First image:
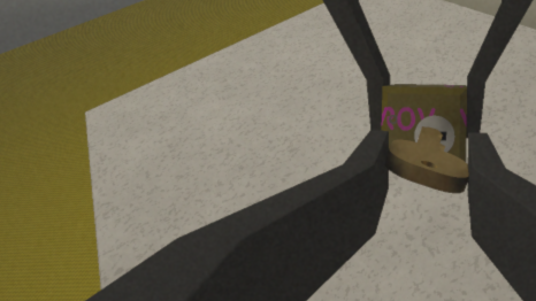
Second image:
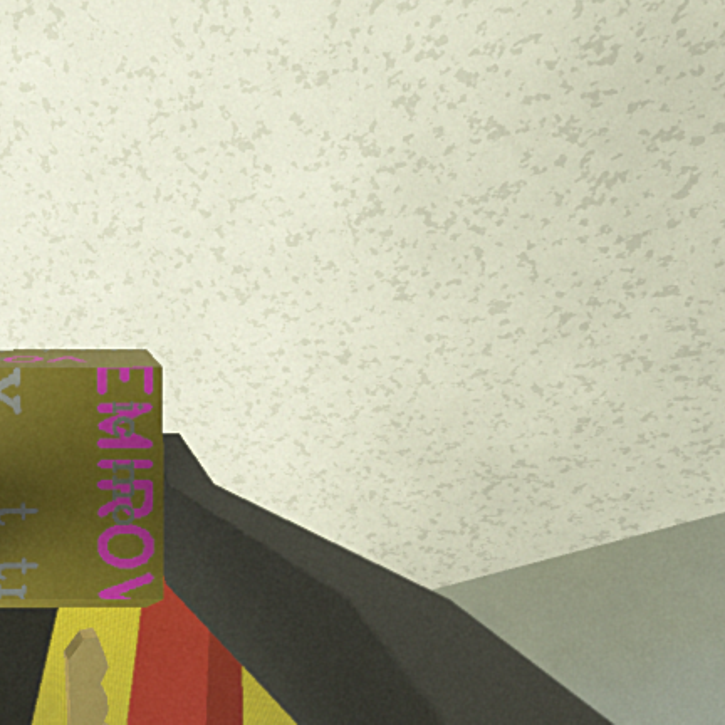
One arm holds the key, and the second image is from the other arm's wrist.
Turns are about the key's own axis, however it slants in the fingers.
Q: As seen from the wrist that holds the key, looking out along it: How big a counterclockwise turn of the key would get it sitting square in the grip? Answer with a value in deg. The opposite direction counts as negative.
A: 17
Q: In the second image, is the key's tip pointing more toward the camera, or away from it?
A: Toward
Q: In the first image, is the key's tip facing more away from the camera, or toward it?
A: Away
